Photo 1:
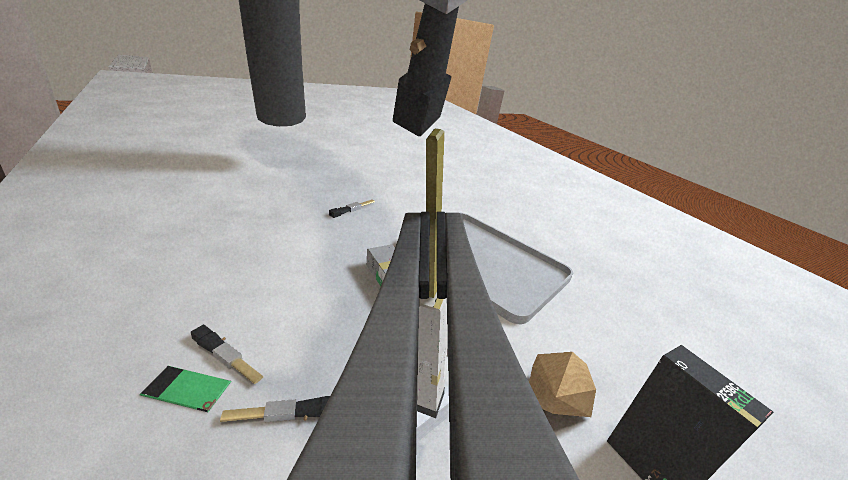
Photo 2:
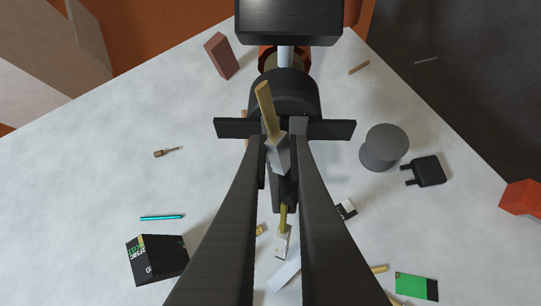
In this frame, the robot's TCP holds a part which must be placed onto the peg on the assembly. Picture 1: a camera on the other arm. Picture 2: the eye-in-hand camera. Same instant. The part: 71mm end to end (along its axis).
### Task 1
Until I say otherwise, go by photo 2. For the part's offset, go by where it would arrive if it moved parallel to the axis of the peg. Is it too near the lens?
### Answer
No
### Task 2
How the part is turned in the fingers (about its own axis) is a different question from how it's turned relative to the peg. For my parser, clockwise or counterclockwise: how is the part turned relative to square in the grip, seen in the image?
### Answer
clockwise
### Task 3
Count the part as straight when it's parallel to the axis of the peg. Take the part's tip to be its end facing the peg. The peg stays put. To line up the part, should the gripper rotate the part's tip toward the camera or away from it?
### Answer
Rotate the tip 12° away from the camera.
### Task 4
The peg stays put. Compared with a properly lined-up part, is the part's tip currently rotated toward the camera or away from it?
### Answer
The tip is rotated 12° toward the camera.
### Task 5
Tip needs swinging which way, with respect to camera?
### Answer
Away from the camera.
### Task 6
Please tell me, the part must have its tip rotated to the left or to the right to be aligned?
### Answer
To the left.
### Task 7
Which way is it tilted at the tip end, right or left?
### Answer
right
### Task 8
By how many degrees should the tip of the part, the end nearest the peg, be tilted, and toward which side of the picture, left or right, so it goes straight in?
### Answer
13° to the left
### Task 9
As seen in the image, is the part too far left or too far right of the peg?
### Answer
Too far right
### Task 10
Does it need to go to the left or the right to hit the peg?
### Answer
left
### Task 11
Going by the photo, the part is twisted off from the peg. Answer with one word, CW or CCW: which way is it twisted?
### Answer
CW
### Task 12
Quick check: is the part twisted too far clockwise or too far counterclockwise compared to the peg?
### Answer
clockwise
